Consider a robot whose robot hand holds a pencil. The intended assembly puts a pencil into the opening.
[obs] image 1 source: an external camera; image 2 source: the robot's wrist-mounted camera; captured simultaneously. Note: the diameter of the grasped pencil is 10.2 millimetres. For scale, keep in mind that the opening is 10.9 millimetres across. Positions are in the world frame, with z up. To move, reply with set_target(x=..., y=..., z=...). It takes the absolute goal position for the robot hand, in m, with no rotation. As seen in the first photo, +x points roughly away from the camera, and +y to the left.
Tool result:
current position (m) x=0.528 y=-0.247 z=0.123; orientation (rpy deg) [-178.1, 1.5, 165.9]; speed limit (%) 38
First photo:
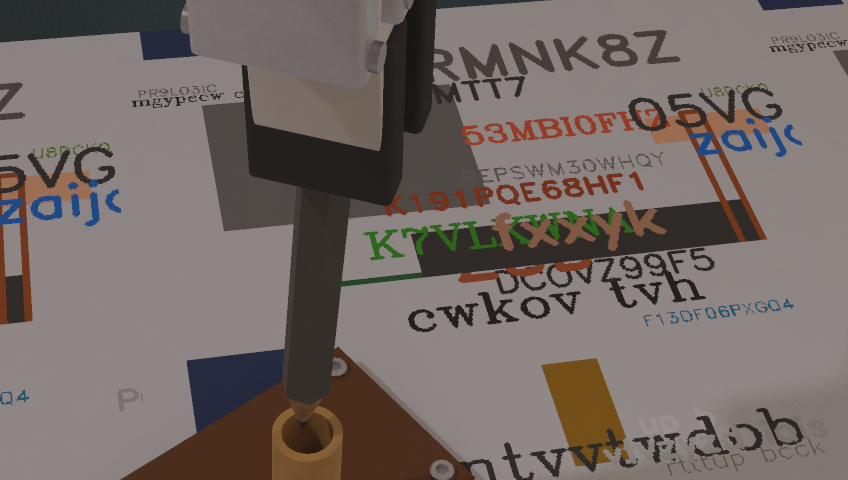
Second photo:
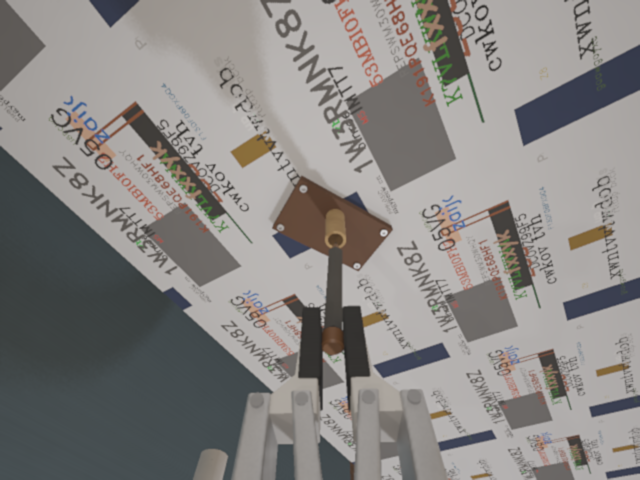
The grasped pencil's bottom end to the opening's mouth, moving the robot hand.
set_target(x=0.528, y=-0.248, z=0.121)
